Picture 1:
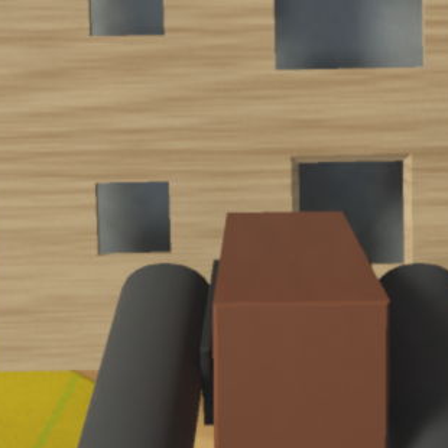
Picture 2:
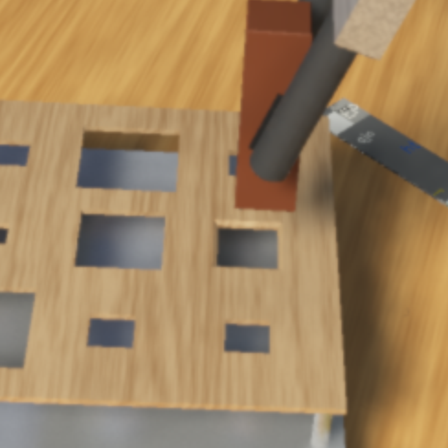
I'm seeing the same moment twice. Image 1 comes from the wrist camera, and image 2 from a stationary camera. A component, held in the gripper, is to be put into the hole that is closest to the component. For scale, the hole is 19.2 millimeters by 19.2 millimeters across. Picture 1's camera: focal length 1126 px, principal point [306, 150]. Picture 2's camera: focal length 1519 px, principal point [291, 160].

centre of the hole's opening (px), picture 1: [352, 214]
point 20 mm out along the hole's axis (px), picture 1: [356, 232]
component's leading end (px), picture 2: [265, 192]
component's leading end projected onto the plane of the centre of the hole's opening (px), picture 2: [258, 270]
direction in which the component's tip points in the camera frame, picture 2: [-0.07, 0.80, 0.60]

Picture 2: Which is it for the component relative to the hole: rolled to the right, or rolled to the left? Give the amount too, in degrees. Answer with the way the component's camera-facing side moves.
left, 1.1 degrees
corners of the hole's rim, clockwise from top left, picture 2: [218, 222], [278, 225], [278, 266], [216, 263]
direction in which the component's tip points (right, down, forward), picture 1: [-0.05, -0.09, 0.99]

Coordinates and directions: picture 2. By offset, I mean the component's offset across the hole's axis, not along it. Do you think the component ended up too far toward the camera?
Yes

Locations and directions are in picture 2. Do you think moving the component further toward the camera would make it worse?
Yes
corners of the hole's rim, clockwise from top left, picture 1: [298, 163], [404, 161], [405, 265], [300, 267]
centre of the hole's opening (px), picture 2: [248, 244]
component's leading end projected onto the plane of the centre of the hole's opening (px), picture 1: [287, 233]
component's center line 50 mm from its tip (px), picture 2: [276, 50]
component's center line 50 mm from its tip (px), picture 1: [297, 357]

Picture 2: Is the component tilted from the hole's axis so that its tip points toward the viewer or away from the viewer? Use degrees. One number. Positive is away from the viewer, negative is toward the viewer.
-2.7

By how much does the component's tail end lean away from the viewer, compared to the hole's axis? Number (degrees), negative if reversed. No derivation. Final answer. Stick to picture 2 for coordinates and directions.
2.7
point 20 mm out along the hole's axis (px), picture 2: [251, 196]
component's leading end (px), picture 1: [284, 268]
